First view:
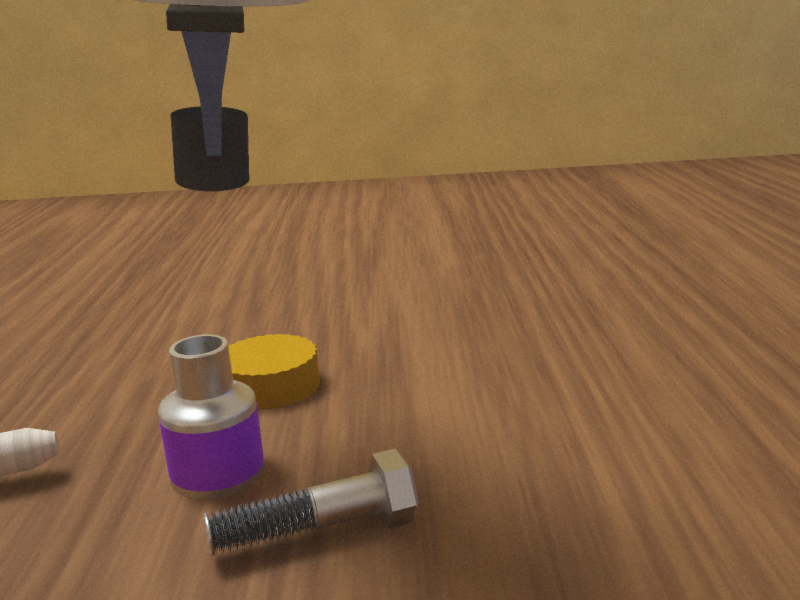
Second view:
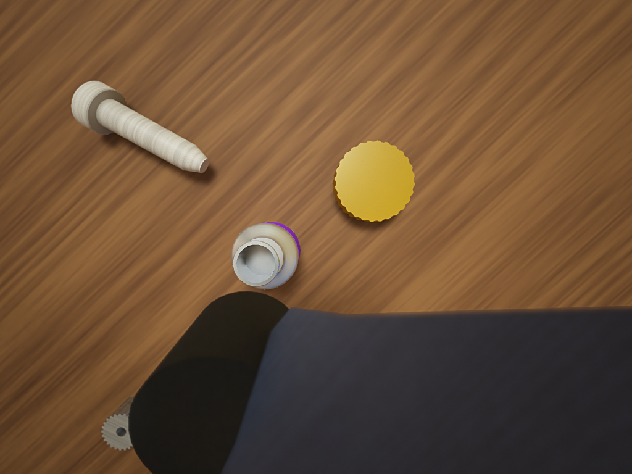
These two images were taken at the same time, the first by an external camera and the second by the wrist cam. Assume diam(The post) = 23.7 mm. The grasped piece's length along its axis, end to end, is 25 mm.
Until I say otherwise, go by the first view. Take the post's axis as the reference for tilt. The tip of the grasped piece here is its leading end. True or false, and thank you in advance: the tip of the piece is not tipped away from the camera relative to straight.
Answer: False
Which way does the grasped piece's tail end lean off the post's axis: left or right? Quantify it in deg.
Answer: right, 5°
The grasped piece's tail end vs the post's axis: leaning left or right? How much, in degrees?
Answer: right, 5°
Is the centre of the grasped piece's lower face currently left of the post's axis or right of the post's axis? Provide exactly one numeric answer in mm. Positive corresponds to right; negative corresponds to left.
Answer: 14.4
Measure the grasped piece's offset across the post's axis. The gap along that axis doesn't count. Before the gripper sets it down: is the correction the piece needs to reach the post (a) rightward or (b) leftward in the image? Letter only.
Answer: b
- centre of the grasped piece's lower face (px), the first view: (212, 180)
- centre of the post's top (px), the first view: (198, 345)
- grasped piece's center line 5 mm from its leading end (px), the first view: (211, 167)
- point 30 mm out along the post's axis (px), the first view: (187, 275)
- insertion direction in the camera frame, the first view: [0.05, 0.94, 0.35]
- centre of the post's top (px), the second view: (255, 263)
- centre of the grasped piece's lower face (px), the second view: (248, 341)
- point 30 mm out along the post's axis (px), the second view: (240, 276)
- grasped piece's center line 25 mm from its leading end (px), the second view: (215, 430)
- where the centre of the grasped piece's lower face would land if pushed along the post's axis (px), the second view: (278, 281)
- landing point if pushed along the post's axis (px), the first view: (234, 340)
